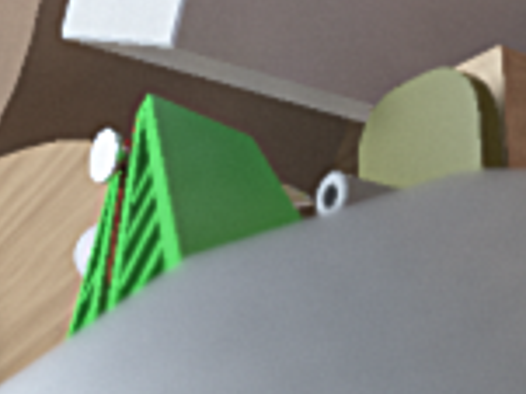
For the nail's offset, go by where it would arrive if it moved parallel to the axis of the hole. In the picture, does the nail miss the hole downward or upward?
It misses downward in the picture.

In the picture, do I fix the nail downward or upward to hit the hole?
Fix it upward in the picture.
